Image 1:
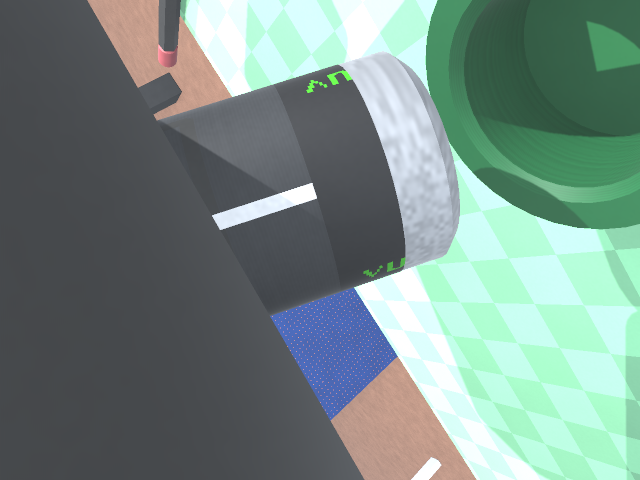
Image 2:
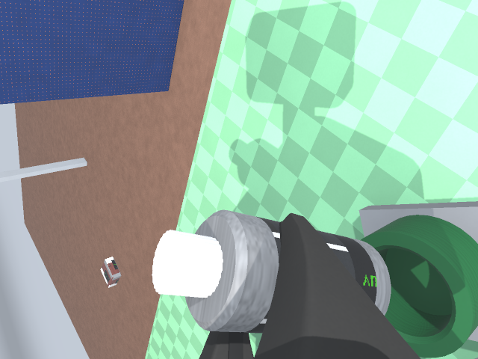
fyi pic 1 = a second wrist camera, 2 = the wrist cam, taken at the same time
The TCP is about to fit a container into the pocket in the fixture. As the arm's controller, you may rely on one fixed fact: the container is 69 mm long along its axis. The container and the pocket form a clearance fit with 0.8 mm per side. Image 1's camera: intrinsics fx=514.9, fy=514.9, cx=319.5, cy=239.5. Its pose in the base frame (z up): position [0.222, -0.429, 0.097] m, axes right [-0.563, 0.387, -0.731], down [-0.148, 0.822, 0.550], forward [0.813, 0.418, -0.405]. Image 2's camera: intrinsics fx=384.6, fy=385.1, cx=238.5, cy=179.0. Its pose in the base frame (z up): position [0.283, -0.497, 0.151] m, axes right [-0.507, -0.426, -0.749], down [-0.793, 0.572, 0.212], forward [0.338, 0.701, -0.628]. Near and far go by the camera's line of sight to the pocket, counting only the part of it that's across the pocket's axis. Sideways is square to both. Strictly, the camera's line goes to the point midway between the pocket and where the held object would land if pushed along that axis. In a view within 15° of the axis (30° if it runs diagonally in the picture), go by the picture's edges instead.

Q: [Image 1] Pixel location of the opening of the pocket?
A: x=550, y=96
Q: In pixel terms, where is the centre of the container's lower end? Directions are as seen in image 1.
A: x=418, y=154
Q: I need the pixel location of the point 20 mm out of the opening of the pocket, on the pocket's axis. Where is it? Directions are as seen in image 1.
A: x=465, y=163
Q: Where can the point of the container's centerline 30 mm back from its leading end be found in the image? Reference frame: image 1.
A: x=225, y=217
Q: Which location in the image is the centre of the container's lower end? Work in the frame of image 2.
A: x=354, y=286
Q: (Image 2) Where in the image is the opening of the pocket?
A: x=400, y=294
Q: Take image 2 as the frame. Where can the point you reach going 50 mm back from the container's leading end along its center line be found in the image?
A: x=229, y=269
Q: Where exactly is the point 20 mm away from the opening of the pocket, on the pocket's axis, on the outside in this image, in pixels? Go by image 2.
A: x=370, y=319
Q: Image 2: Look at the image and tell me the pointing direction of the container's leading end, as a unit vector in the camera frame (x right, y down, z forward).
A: [0.83, 0.23, 0.51]
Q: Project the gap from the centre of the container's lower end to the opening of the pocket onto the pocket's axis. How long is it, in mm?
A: 17.6 mm
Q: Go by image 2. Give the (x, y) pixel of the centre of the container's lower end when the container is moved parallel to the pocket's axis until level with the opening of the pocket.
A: x=381, y=267
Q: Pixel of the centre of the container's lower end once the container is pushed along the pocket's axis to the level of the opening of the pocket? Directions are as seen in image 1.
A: x=488, y=102
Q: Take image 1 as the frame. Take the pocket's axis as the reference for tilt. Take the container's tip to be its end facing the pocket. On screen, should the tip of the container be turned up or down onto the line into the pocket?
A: up
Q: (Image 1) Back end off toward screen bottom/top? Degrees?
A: Toward screen top, 19°
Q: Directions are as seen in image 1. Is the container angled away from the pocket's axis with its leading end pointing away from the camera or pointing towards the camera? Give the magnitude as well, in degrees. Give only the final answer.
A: Towards, 20 degrees
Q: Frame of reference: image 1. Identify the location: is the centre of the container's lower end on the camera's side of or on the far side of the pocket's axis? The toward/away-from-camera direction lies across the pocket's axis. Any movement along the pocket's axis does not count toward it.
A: Far side
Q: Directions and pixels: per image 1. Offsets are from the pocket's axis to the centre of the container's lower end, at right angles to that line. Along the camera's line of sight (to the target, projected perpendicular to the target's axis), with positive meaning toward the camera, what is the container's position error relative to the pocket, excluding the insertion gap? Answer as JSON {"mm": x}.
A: {"mm": -9.6}
